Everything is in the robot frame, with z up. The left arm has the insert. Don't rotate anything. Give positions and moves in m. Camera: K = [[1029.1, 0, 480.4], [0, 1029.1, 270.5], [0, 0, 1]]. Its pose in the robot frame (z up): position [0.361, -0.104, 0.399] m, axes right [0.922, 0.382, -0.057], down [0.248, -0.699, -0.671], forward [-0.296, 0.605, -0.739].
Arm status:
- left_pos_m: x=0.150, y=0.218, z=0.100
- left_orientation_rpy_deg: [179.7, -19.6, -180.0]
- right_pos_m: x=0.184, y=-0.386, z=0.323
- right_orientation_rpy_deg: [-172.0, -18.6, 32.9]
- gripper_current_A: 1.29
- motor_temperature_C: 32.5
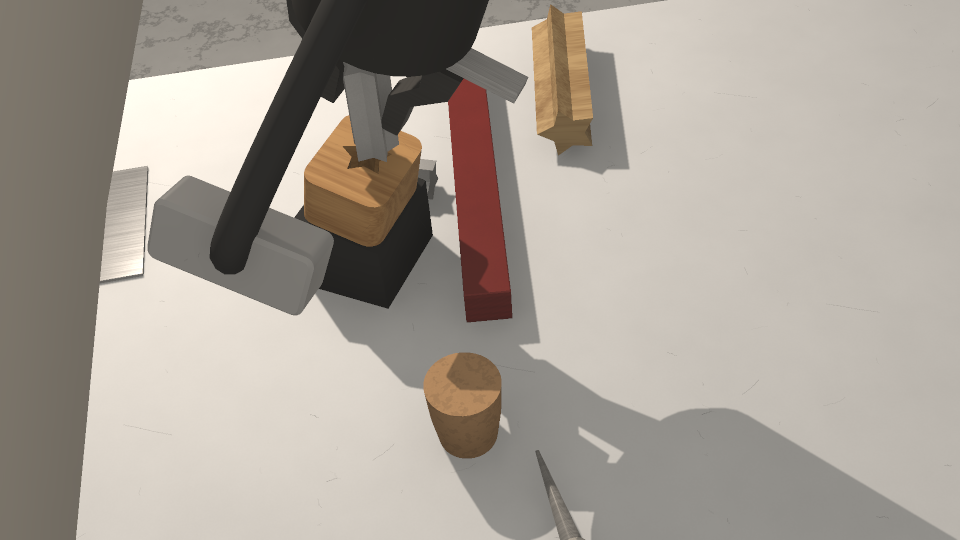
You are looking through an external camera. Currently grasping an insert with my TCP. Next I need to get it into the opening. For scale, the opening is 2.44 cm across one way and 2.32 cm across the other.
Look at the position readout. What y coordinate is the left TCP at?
0.218 m
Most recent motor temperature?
32.5 C
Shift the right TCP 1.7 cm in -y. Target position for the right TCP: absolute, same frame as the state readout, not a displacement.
x=0.184, y=-0.403, z=0.323
